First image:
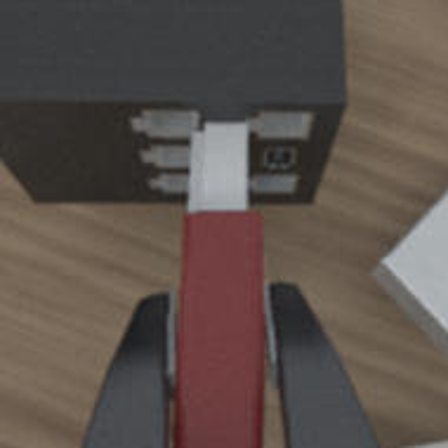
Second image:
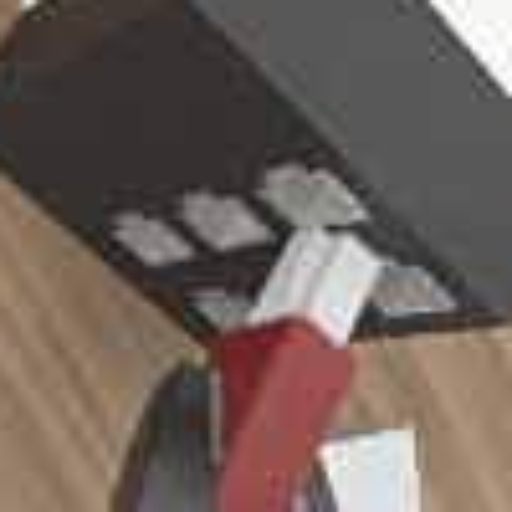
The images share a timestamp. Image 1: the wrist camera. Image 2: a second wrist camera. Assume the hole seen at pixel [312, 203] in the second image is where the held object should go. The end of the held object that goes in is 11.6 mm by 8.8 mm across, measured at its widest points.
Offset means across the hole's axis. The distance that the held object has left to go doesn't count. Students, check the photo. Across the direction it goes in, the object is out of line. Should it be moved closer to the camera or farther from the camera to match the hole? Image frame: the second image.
Closer
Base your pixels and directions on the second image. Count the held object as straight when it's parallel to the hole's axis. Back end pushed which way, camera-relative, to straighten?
Away from the camera.
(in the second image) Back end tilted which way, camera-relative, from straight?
Toward the camera.
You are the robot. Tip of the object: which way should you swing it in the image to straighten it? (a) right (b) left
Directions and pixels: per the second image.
a
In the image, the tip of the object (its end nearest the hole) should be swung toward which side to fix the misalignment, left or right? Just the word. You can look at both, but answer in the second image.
right
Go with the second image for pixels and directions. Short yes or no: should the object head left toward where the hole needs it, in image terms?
Yes
